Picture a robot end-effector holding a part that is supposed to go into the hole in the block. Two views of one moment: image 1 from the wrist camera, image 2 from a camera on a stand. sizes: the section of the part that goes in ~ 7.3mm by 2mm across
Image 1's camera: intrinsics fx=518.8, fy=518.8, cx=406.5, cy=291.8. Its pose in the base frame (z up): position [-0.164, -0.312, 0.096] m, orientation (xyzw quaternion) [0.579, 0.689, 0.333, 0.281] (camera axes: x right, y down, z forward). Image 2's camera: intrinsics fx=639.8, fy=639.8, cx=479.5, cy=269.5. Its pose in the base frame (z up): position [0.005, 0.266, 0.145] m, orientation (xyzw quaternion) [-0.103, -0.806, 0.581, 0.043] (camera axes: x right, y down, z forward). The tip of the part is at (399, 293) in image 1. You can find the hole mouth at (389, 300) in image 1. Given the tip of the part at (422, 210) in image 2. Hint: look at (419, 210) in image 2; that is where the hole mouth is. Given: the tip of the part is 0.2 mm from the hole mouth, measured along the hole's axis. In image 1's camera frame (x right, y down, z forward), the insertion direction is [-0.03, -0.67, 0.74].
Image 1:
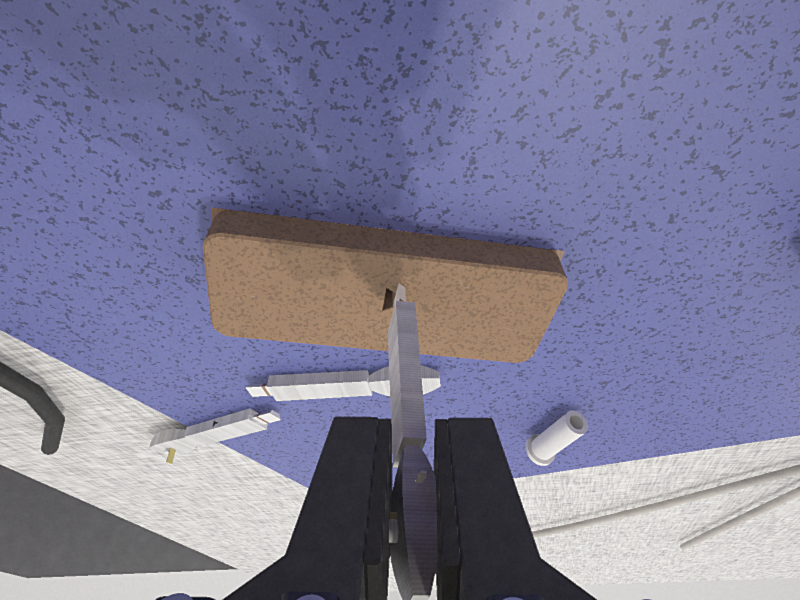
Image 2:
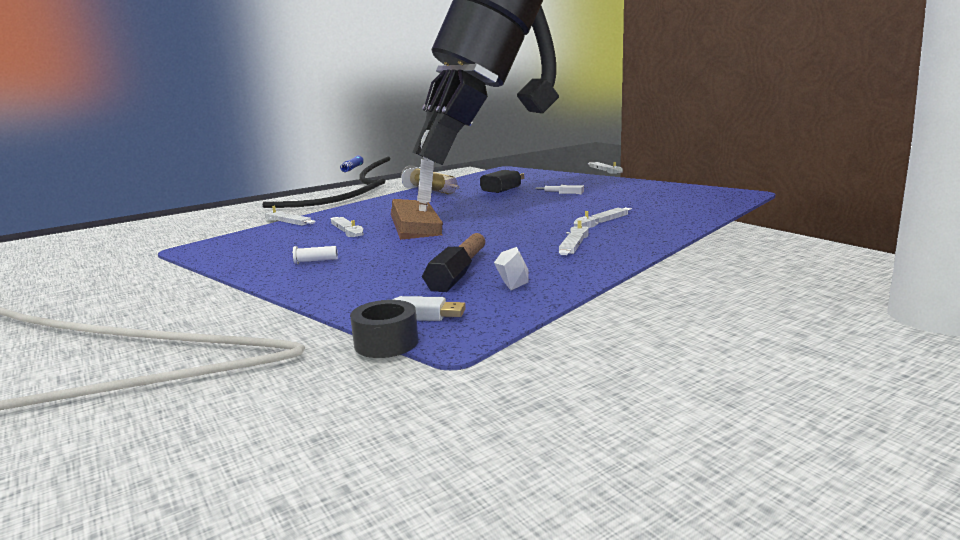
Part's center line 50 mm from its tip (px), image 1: (410, 472)
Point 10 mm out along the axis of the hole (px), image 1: (389, 327)
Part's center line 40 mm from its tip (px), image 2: (427, 166)
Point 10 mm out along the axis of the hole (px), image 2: (420, 199)
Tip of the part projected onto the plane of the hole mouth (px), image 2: (422, 211)
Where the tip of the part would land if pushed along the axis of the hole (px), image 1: (399, 292)
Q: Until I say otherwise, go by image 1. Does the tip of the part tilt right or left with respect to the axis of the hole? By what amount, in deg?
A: Left, 1°
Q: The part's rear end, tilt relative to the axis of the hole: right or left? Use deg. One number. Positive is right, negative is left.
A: 1
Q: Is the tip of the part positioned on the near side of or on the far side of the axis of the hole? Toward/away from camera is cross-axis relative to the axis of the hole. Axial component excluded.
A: Near side
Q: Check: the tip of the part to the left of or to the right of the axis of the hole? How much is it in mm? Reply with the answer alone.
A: Right, 2.8 mm
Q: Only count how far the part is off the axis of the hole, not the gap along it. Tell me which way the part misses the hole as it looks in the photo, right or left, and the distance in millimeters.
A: Right, 2.8 millimeters
